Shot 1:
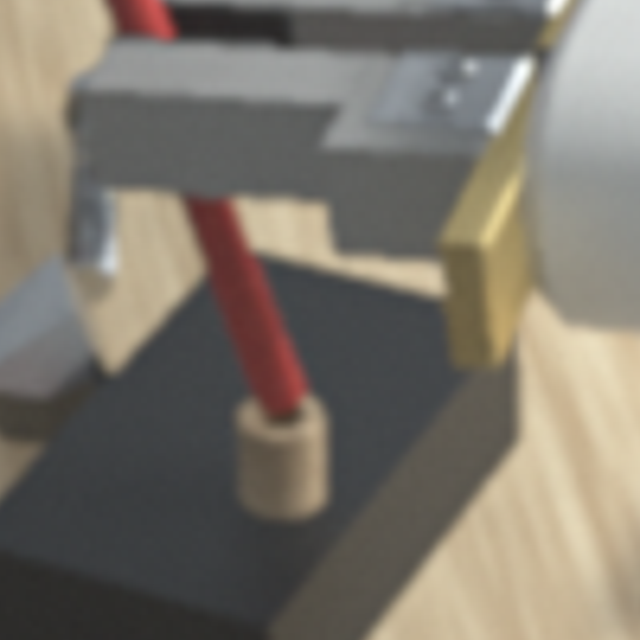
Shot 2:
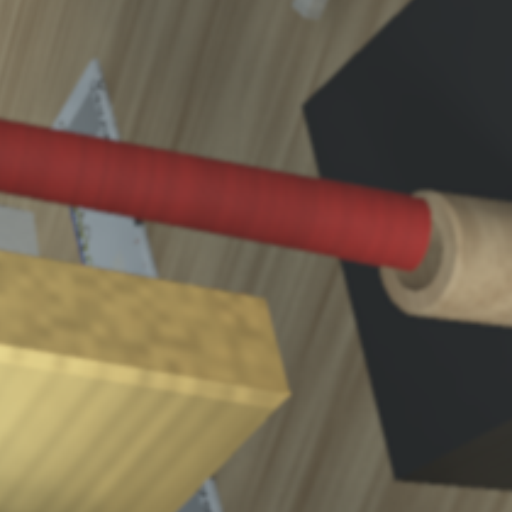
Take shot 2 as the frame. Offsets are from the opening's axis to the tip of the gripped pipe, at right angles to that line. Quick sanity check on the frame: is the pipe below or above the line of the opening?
Above

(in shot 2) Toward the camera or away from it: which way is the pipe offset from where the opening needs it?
Toward

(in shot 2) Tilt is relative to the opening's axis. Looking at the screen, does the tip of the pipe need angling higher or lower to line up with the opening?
Higher

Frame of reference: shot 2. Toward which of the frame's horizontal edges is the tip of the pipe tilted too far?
Toward the bottom edge

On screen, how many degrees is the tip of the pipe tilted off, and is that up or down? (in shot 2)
4°, down

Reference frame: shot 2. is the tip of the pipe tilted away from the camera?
no
